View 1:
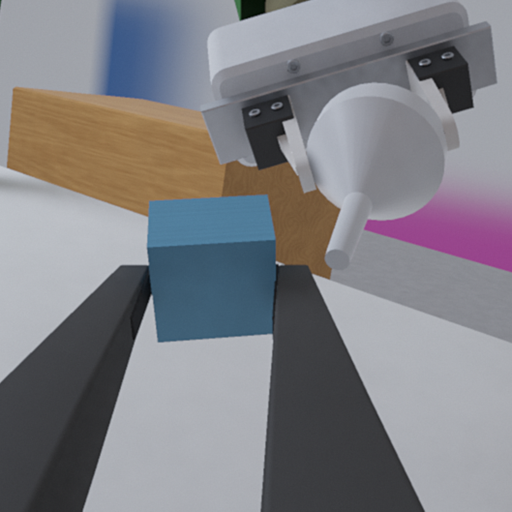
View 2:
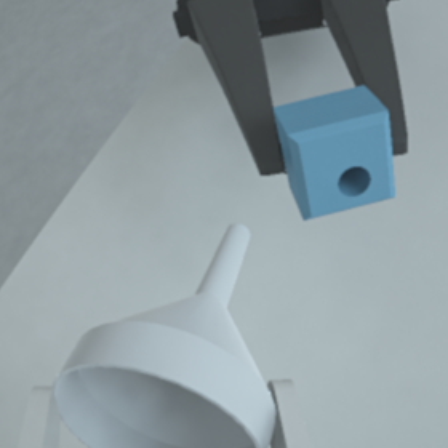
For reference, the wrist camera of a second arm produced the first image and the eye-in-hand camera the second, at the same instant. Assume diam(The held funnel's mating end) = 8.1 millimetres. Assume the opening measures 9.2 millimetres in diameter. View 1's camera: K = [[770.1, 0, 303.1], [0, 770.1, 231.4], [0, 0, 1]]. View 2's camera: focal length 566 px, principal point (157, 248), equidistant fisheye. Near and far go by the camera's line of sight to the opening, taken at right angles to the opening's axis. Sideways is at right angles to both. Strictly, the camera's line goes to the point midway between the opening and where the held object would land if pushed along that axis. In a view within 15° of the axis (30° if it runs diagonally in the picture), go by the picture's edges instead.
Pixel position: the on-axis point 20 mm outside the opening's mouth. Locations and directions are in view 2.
(379, 224)
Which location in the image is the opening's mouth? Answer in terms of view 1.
(205, 252)
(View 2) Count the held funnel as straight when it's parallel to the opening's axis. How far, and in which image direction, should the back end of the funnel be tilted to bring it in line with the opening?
22° to the right
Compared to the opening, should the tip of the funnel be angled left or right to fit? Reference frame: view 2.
Left.
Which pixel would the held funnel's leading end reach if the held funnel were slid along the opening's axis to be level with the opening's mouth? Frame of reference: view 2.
(237, 230)
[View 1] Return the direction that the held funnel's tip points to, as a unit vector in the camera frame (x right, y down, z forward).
[-0.25, 0.55, -0.80]
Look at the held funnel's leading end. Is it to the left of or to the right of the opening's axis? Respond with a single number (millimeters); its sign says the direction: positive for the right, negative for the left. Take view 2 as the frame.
-34
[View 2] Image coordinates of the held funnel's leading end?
(238, 233)
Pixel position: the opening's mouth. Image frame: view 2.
(354, 181)
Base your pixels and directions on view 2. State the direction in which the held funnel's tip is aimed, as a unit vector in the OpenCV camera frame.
[0.35, -0.63, 0.69]
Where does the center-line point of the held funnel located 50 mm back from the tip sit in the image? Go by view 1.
(372, 165)
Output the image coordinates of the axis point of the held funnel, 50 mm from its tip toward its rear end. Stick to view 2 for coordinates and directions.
(175, 384)
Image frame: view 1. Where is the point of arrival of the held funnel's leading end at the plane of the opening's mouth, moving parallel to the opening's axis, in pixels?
(338, 263)
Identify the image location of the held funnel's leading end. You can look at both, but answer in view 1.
(337, 259)
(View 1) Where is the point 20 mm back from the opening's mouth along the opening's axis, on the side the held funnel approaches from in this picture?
(203, 208)
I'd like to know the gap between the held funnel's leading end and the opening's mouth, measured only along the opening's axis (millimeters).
1 mm
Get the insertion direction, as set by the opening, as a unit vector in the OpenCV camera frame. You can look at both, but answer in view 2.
[-0.02, -0.59, 0.81]
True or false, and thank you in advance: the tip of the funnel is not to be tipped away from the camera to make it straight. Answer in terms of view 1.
False
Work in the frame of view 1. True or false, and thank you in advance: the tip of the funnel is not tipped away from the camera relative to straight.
True
